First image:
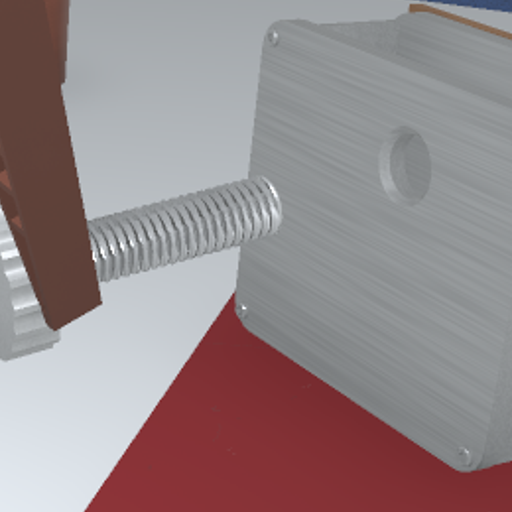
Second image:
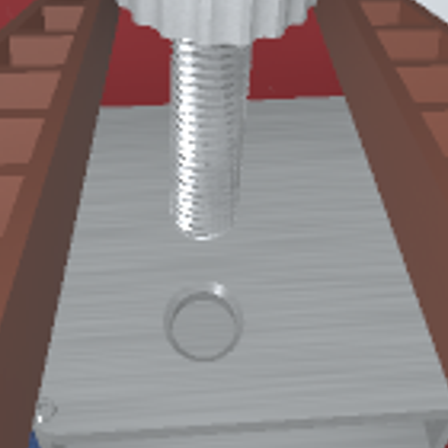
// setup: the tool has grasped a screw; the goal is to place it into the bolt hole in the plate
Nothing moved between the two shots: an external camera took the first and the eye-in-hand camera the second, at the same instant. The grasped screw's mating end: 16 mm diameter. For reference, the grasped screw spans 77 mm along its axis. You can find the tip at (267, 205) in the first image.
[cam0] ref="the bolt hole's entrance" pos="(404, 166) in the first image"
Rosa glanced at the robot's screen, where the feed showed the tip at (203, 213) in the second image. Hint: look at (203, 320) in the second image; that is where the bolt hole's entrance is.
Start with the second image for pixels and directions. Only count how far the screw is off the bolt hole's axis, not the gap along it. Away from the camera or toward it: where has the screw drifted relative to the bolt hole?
Away from it
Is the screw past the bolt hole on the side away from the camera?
Yes
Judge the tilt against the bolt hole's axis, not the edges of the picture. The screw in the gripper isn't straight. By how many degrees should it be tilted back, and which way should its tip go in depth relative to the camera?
9°, tip away from the camera
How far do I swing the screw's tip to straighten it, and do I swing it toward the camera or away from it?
9°, away from the camera
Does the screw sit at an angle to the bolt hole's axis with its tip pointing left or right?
Left
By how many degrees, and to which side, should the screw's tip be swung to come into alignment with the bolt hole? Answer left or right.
2 degrees, right
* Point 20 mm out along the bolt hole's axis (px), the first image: (342, 173)
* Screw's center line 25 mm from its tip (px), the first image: (179, 229)
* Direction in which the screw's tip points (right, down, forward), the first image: [0.90, -0.25, 0.36]
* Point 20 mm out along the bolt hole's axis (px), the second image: (203, 284)
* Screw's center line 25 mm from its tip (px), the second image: (207, 136)
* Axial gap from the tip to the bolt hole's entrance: 42.3 mm
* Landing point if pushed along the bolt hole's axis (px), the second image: (203, 296)
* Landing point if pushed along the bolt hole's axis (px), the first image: (400, 189)
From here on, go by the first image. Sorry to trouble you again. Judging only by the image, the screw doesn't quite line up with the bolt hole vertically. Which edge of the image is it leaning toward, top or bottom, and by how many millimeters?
Bottom, 5.7 mm
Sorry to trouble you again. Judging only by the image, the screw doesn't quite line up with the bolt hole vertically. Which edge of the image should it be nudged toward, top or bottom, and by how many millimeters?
Top, 5.7 mm
